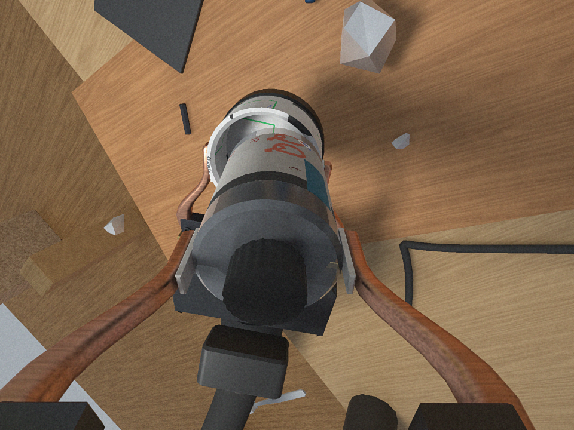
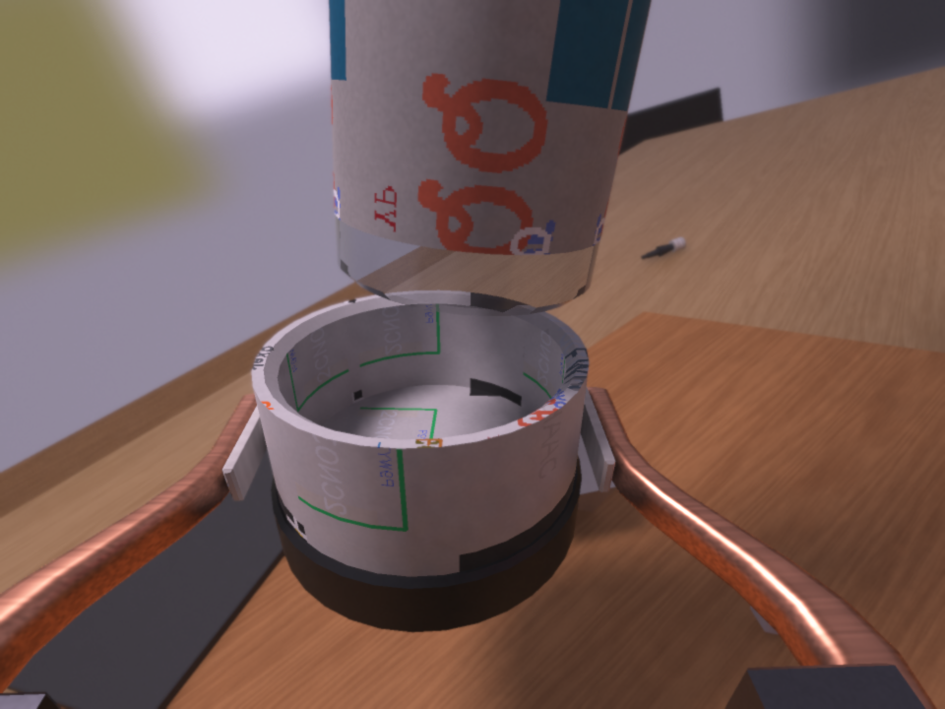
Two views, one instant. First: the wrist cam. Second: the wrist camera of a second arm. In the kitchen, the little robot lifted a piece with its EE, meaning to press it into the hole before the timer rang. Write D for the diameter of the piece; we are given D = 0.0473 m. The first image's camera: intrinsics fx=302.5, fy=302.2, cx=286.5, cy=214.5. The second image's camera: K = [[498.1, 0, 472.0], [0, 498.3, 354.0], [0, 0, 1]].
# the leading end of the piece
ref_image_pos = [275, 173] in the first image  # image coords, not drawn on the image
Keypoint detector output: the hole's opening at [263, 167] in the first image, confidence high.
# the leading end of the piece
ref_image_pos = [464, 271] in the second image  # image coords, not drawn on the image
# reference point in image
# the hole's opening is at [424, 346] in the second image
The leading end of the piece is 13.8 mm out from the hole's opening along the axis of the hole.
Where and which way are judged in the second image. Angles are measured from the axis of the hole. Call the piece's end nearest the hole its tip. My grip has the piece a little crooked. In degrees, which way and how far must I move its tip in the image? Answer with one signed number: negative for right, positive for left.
-5°

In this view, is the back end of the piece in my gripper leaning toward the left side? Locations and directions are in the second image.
No

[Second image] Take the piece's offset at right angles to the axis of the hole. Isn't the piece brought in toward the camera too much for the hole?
No

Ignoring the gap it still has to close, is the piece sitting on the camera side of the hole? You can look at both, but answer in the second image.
No
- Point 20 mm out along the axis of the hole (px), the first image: [257, 183]
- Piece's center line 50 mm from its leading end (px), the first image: [270, 233]
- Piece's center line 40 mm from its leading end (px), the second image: [487, 22]
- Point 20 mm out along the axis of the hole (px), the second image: [420, 245]
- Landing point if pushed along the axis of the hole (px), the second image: [464, 337]
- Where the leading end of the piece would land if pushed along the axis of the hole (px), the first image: [278, 162]
